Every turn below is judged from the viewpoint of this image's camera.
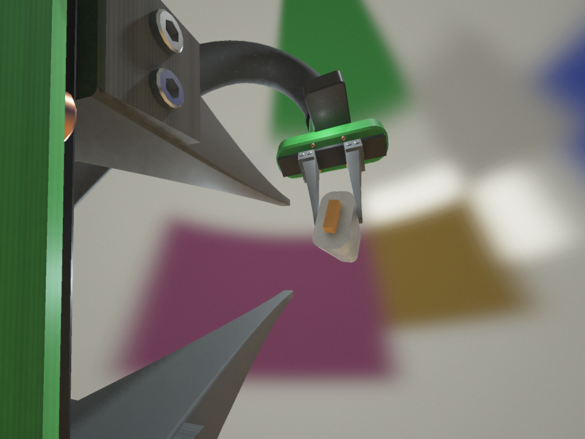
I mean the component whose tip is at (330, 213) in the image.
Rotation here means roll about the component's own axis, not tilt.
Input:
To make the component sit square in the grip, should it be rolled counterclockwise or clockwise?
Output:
Counterclockwise
